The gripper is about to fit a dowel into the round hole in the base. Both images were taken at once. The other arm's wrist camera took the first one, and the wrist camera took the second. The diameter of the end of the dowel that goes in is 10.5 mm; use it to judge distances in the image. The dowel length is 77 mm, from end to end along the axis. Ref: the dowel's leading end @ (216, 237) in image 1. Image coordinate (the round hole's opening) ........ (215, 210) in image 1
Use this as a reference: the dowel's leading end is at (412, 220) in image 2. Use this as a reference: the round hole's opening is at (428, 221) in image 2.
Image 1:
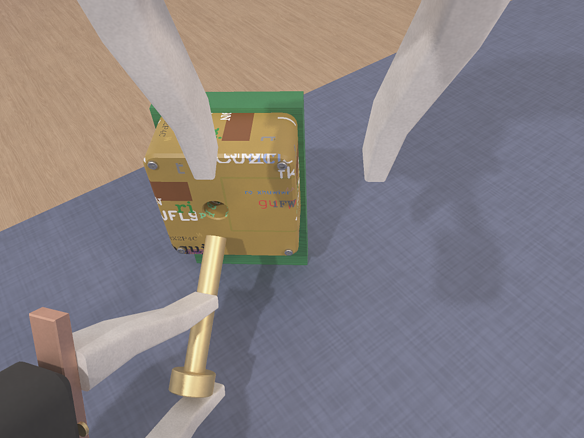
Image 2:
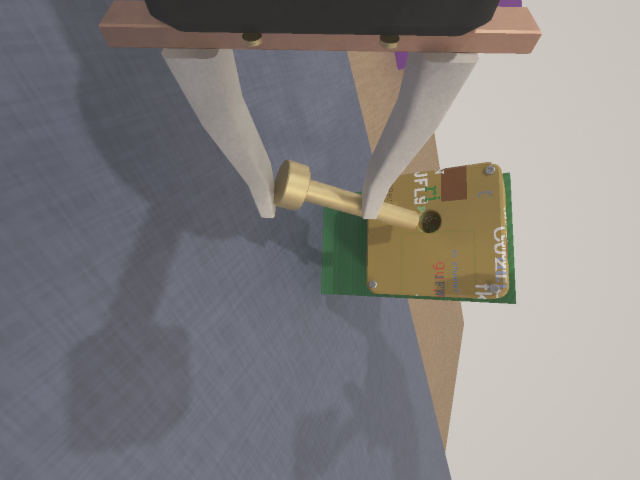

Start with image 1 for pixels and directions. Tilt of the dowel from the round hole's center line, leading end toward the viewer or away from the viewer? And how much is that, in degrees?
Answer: 33 deg toward

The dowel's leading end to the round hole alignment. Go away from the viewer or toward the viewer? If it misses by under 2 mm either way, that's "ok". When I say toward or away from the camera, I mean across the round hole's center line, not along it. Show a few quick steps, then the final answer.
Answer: Image 1: leading end at (216, 237), round hole at (215, 210)
Image 2: leading end at (412, 220), round hole at (428, 221)
Let g be the gap along the axis, d the offset away from image 1's camera, and s the offset to the right in image 1
s ≈ 3.1 mm
In image 1 it looks 13.2 mm out along the axis: 0.75 g + 0.67 d - 0.01 s = 13.2
In image 2 it looks 7.0 mm out along the axis: 0.3 g + 0.88 d - 0.38 s = 7.0
Solving: g = 13.4 mm, d = 4.7 mm
Answer: Toward
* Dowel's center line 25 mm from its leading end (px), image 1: (208, 285)
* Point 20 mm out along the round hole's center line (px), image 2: (419, 214)
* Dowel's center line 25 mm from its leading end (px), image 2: (374, 209)
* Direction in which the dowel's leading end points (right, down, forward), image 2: [0.89, 0.20, 0.40]
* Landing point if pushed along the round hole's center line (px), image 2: (419, 224)
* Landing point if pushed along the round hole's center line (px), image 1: (220, 217)

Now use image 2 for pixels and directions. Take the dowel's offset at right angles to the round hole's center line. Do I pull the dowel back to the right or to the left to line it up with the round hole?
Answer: right

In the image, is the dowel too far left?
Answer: Yes
